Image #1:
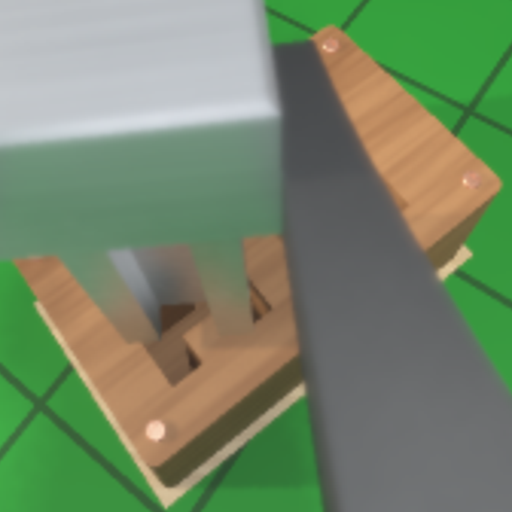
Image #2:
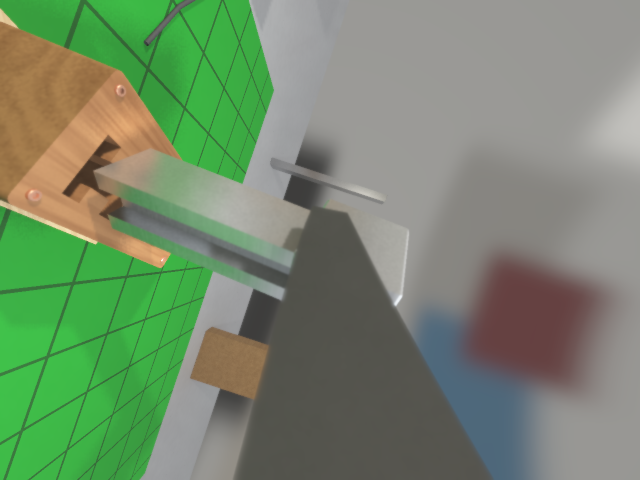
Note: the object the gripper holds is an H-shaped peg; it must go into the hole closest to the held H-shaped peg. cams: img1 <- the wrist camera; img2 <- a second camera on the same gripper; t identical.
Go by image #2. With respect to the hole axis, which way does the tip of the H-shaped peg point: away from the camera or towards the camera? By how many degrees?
Away, 3.4°

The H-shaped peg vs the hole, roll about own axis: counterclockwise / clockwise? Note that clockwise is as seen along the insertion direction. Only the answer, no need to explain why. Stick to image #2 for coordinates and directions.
Clockwise

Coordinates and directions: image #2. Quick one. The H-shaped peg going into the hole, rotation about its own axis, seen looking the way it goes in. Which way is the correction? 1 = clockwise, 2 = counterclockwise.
2

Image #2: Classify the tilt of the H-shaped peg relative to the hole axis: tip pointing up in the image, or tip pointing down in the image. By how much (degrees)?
Down, 0.9°

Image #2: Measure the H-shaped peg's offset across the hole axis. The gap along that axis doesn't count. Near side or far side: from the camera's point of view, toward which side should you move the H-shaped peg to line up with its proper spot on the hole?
Near side

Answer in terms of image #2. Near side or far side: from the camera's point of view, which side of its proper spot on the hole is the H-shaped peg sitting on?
Far side
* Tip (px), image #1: [185, 275]
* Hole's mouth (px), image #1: [185, 296]
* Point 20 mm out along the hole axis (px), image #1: [180, 268]
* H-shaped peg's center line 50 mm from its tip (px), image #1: [154, 194]
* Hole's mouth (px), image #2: [109, 181]
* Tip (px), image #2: [130, 187]
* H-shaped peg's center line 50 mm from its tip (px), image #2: [236, 230]
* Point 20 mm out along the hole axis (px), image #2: [153, 199]
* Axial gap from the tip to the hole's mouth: 7.5 mm
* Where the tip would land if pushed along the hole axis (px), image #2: [114, 180]
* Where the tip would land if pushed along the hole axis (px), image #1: [187, 286]

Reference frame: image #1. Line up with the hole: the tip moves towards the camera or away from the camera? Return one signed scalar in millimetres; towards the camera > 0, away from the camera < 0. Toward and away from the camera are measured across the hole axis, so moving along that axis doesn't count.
2.2

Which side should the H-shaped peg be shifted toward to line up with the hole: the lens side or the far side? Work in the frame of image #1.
the lens side

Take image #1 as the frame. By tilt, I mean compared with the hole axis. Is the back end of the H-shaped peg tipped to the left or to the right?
left

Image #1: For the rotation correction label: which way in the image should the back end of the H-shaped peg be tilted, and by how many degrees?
Right, 3.1°
